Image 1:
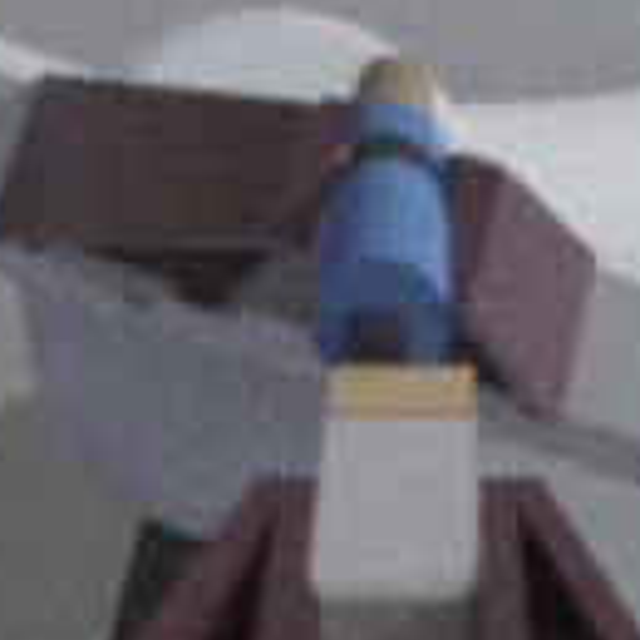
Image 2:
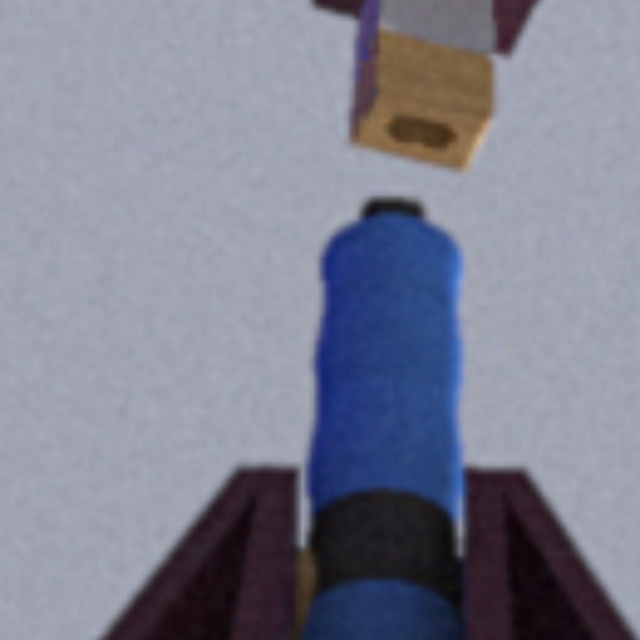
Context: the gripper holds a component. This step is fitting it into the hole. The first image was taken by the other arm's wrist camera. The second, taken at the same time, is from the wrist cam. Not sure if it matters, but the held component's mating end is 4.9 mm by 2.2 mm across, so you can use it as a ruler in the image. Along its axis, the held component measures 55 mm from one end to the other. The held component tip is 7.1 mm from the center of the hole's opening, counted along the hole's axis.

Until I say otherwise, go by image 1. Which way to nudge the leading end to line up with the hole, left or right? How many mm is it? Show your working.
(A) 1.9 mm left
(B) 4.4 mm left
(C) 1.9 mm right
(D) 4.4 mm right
Leading end at (378, 357), hole at (402, 414)
Gap along the axis ≈ 7.1 mm
Pushed straight in, it lands at (374, 410)
Its miss has a component of 27.6 px left
Scale that way ≈ 14.83 px/mm
Offset = 27.6 / 14.83 = 1.9 mm
So: C

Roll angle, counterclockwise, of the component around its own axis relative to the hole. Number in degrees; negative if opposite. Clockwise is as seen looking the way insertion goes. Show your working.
Across its leading end, its midline runs from (348, 349) to (407, 365)
Matched to the hole, that would run from (347, 357) to (408, 357)
So it's rolled about 14° counterclockwise
So: 14

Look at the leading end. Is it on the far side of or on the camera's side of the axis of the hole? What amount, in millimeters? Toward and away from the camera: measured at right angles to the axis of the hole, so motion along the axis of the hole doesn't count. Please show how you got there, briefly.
Image 1: leading end at (378, 357), hole at (402, 414)
Image 2: leading end at (393, 207), hole at (420, 133)
Let g be the gap along the axis, d the offset away from image 1's camera, and s the offset to the right in image 1
s ≈ -1.9 mm
In image 1 it looks 3.5 mm out along the axis: 0.47 g - 0.88 d - 0.01 s = 3.5
In image 2 it looks 5.1 mm out along the axis: 0.75 g - 0.63 d + 0.17 s = 5.1
Solving: g = 7.1 mm, d = -0.2 mm
So: 0.2 mm to the camera's side

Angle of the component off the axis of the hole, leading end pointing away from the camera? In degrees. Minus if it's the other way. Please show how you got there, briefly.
Leading end at (378, 357)
50 mm back along its center line: (392, 109)
If it were straight, that would be at (393, 92)
The difference has a component of 16.5 px away from the camera
At about 10.47 px/mm, that's 16.5 / 10.47 = 1.6 mm
Its rear end leans asin(1.6 / 50) = 2° that way, so its leading end points towards the camera
So: -2
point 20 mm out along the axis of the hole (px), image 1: (406, 275)
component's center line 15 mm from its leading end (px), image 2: (387, 390)
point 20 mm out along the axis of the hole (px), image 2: (414, 370)
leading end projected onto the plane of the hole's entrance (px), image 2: (396, 129)

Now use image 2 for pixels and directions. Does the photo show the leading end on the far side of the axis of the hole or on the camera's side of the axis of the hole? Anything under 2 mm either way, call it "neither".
neither
